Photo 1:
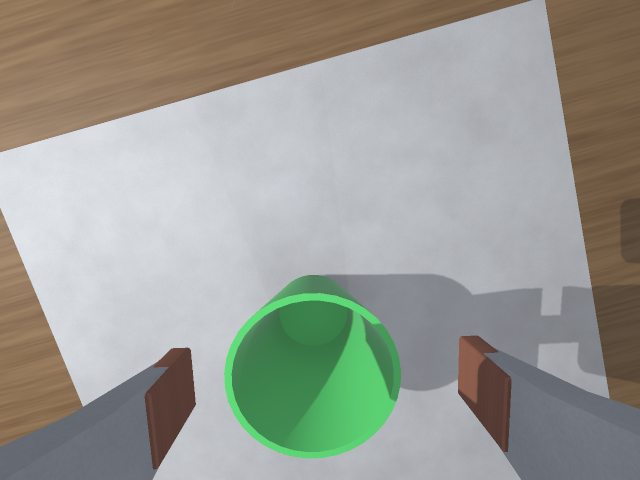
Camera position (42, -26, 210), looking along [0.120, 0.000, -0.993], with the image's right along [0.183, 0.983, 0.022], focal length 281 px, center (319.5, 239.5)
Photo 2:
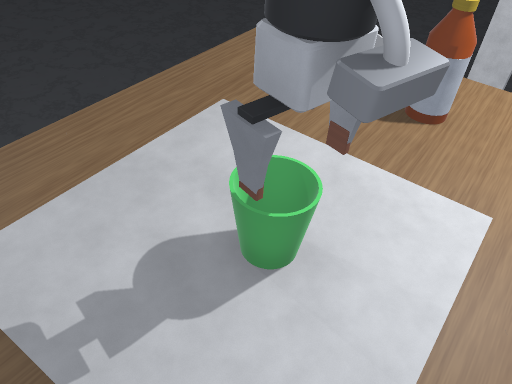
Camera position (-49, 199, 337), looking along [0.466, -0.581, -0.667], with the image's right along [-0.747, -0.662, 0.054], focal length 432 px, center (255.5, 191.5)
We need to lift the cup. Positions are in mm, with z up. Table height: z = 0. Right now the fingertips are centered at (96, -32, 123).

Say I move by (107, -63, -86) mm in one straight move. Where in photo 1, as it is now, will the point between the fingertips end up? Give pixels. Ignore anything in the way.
(258, 458)

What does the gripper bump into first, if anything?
The cup
